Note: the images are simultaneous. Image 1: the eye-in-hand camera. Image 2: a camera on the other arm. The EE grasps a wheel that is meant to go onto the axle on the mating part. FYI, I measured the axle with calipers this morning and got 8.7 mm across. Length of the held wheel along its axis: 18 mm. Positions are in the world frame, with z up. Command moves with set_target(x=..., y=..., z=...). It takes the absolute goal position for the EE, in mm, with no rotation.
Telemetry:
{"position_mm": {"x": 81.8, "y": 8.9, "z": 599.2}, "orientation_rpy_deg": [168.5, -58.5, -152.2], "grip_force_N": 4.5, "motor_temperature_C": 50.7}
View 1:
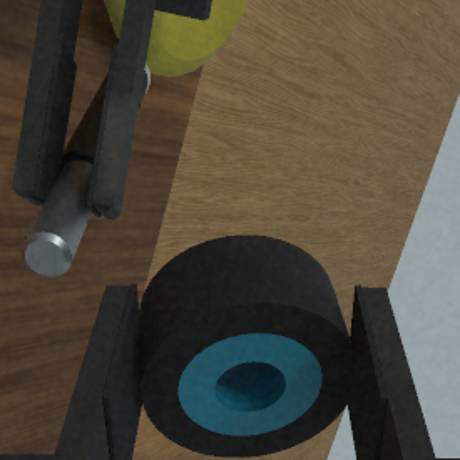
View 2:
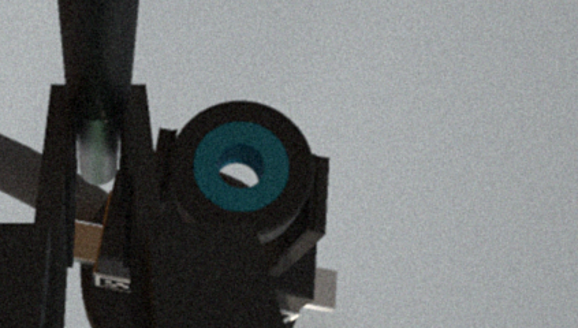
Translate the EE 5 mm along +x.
set_target(x=86.8, y=8.9, z=599.2)
